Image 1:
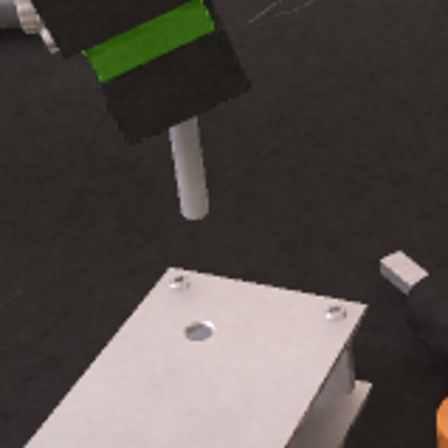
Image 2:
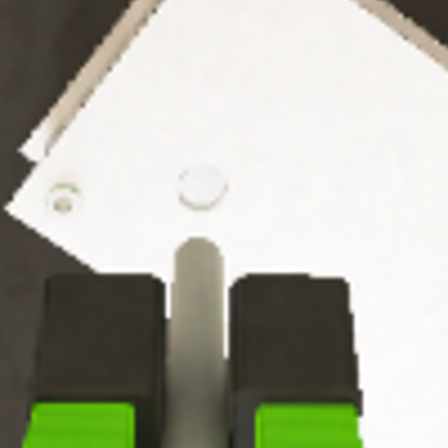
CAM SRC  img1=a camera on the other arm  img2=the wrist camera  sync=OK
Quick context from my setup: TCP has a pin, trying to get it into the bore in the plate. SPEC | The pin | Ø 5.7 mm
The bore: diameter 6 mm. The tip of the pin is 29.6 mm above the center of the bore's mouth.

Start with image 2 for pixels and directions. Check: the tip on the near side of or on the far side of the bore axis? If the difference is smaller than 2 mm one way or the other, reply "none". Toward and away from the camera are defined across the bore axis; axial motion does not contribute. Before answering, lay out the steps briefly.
Image 2: tip at (198, 258), bore at (201, 188)
Image 1: tip at (195, 213), bore at (199, 331)
Let g be the gap along the axis, d the offset away from image 2's camera, and s the offset to the right in image 2
s ≈ -1.1 mm
In image 2 it looks 7.7 mm out along the axis: 0.36 g + 0.93 d + 0.01 s = 7.7
In image 1 it looks 24.3 mm out along the axis: 0.79 g - 0.1 d - 0.61 s = 24.3
Solving: g = 29.5 mm, d = -3.1 mm
So: Near side

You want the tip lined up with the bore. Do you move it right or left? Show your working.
Tip at (198, 258), bore at (201, 188)
Gap along the axis ≈ 29.6 mm
Pushed straight in, it lands at (191, 168)
Its miss has a component of 8.4 px left
Scale that way ≈ 7.56 px/mm
Offset = 8.4 / 7.56 = 1.1 mm
So: Right
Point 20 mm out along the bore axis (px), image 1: (188, 256)
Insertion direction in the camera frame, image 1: [0.07, 0.87, 0.48]
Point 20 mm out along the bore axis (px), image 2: (207, 248)
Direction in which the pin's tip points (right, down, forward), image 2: [-0.04, -0.21, 0.98]
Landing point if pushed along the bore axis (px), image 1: (211, 324)

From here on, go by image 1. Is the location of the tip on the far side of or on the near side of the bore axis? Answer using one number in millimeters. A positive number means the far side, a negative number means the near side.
1.6

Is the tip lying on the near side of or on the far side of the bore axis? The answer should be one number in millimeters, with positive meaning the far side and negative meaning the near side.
1.6

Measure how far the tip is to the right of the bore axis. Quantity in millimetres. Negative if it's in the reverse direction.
2.8
